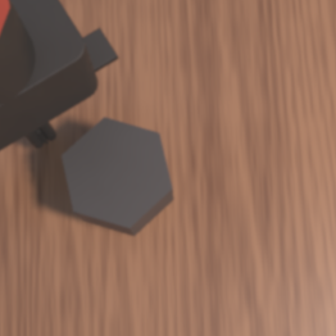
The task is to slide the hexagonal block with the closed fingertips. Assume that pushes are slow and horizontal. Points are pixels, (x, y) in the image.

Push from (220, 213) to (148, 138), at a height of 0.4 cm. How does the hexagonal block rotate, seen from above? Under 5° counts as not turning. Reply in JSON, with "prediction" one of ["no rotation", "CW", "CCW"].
{"prediction": "CCW"}
